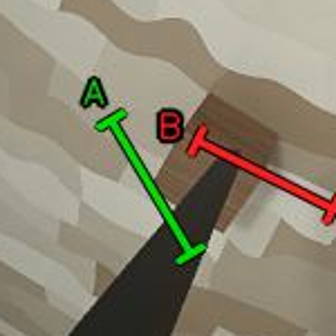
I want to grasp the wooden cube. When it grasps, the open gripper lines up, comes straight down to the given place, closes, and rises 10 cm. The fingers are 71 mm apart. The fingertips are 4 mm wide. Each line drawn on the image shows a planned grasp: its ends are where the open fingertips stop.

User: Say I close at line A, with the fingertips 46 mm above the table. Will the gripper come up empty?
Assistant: Yes.
